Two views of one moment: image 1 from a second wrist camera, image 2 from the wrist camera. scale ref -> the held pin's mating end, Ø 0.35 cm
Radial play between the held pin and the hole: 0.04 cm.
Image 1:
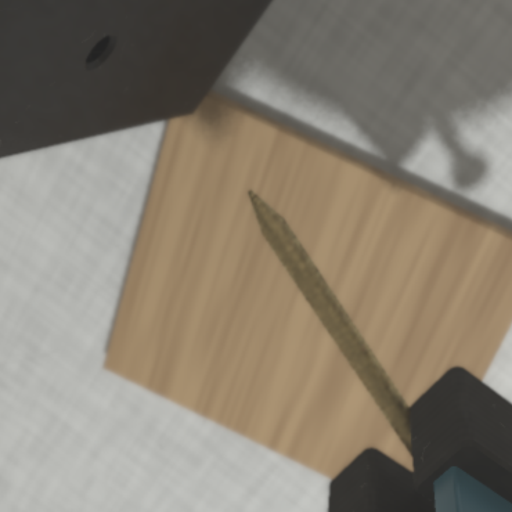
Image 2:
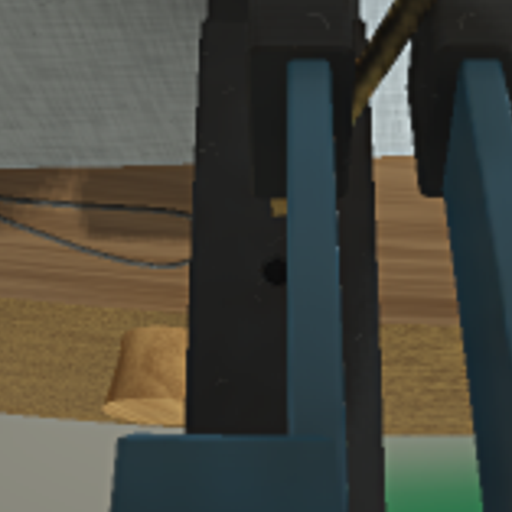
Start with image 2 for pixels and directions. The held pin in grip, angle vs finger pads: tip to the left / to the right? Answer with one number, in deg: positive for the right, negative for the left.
-14

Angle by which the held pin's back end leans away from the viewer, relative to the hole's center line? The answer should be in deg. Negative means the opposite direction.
-1

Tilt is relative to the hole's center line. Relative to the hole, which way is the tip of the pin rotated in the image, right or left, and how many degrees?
Left, 14 degrees

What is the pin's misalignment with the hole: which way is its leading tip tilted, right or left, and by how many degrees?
Left, 14 degrees

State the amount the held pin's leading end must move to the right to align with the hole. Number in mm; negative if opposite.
0
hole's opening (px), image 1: (101, 52)
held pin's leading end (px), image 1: (249, 190)
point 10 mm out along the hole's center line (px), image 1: (162, 109)
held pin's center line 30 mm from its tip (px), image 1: (378, 384)
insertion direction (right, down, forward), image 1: [-0.73, -0.67, -0.11]
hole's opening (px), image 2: (277, 270)
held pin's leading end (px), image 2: (274, 216)
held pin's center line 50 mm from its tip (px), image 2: (390, 39)
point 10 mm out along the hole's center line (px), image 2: (277, 248)
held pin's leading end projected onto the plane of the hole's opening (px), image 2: (275, 274)
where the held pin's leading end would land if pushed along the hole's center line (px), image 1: (99, 50)
